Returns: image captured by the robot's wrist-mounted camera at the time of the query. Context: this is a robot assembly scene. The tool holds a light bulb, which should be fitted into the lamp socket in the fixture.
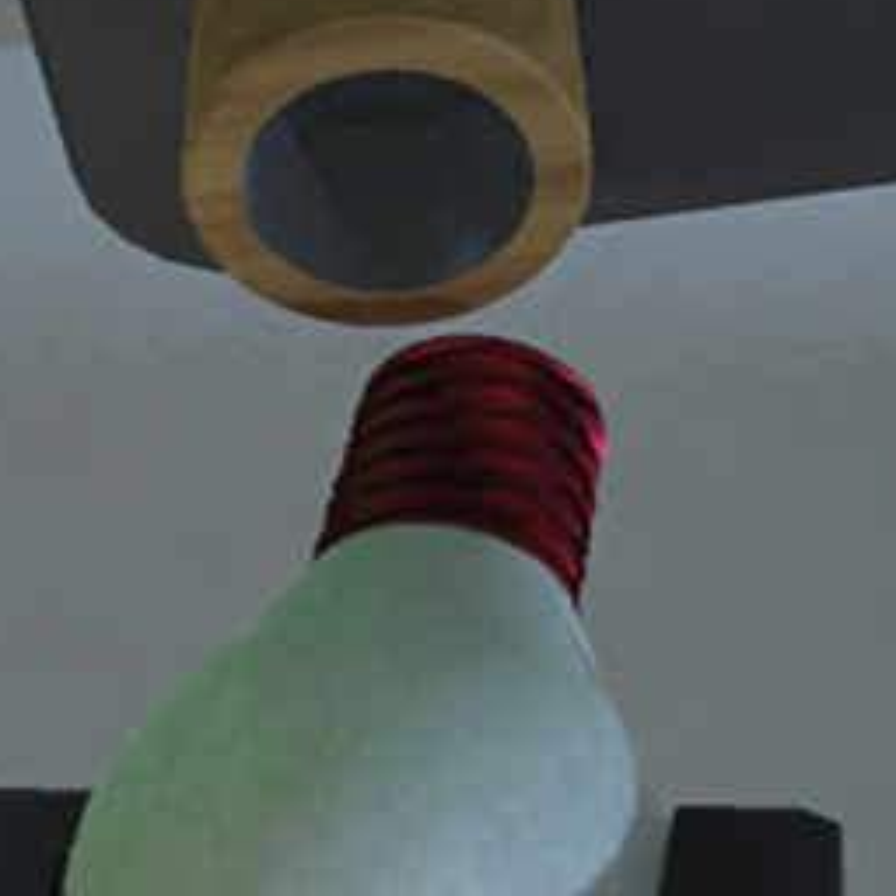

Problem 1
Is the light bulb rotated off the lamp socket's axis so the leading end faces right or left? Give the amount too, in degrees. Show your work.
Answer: Leading end at (483, 417)
20 mm back along its center line: (404, 773)
If it were straight, that would be at (505, 765)
The difference has a component of 101.8 px left
At about 25.02 px/mm, that's 101.8 / 25.02 = 4.1 mm
Its tail end leans asin(4.1 / 20) = 12° that way, so its leading end points right
Answer: right, 12°

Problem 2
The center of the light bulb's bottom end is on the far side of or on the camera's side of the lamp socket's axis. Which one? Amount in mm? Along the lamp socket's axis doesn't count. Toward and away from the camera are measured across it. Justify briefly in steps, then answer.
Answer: Leading end at (483, 417), lamp socket at (390, 184)
Gap along the axis ≈ 2.2 mm
Pushed straight in, it lands at (481, 385)
Its miss has a component of 205.9 px away from the camera
Scale that way ≈ 16.22 px/mm
Offset = 205.9 / 16.22 = 12.7 mm
Answer: far side, 12.7 mm

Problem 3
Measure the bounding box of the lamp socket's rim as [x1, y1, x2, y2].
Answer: [241, 69, 535, 292]

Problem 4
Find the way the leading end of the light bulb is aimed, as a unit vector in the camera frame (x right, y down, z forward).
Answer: [0.03, -0.61, 0.79]
